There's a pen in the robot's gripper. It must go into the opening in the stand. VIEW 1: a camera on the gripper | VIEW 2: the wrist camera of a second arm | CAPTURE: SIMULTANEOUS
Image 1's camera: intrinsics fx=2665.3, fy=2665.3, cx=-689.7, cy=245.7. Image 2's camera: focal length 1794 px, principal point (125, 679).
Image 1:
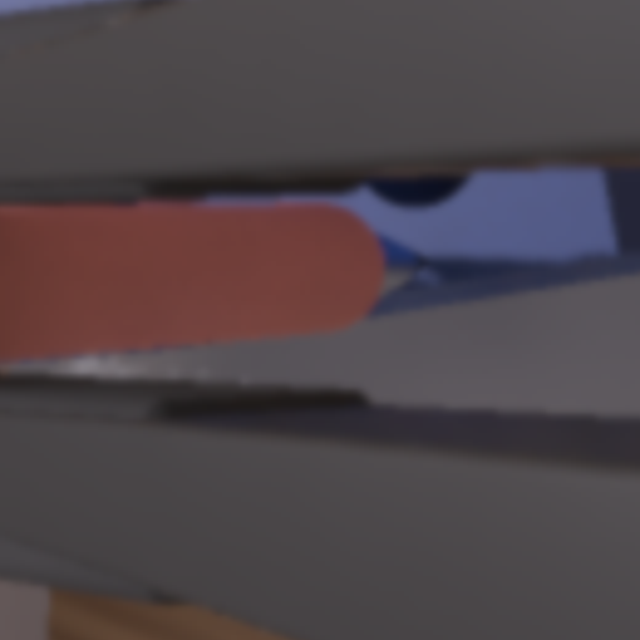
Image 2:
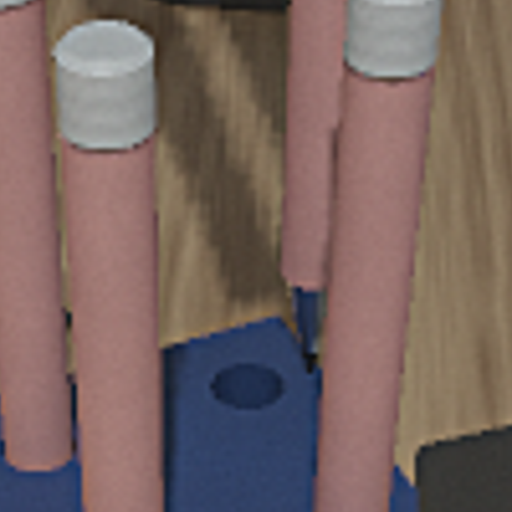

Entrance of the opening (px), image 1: (414, 143)
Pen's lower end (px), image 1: (423, 261)
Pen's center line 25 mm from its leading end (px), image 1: (265, 270)
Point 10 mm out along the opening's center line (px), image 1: (354, 142)
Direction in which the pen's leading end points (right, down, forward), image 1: [0.72, -0.02, 0.69]
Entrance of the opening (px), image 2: (247, 386)
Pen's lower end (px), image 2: (309, 372)
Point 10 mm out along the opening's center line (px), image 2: (249, 326)
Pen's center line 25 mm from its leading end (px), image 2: (318, 214)
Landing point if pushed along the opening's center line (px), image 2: (309, 373)
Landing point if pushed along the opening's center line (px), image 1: (424, 261)

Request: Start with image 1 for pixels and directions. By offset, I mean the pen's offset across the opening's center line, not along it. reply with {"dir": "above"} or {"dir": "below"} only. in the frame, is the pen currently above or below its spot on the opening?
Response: {"dir": "below"}

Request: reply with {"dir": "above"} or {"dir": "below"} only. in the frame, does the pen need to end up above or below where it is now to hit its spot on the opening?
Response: {"dir": "above"}

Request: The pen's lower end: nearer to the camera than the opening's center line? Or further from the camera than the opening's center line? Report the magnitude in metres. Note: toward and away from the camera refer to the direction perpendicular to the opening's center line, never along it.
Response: Nearer, 0.0006 m
